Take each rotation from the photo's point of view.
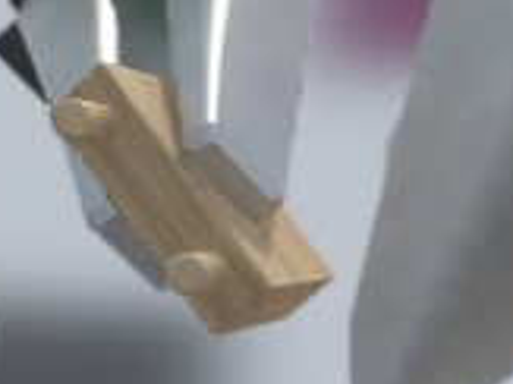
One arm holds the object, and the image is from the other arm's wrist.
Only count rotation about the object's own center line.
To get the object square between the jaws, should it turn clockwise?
Yes
